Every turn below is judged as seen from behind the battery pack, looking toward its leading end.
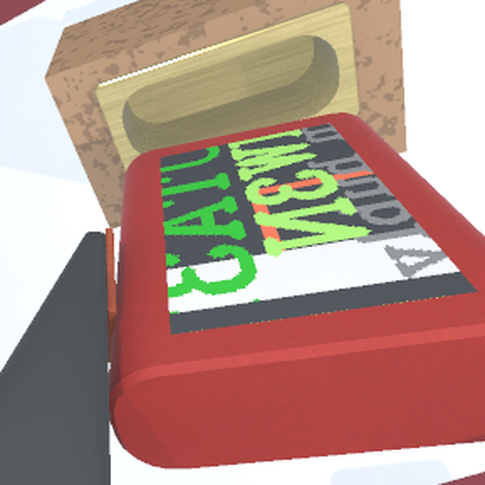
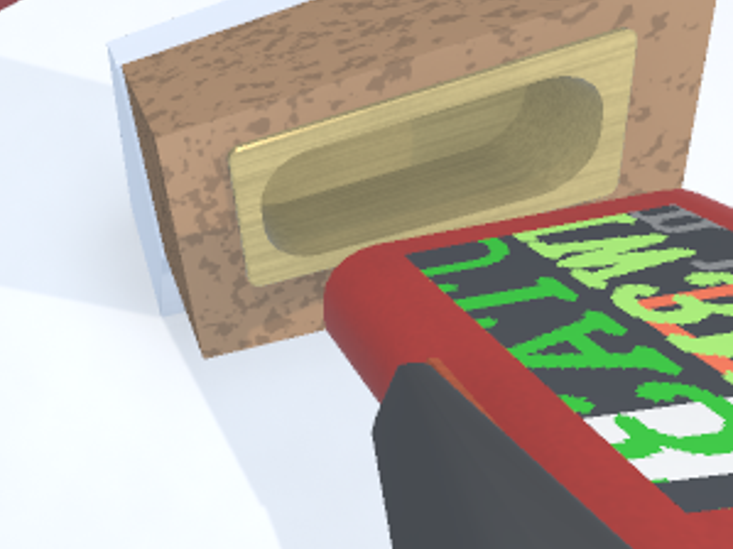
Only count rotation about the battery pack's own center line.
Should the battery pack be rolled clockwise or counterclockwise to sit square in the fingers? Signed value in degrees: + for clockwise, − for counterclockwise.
15
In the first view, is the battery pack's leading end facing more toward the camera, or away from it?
away
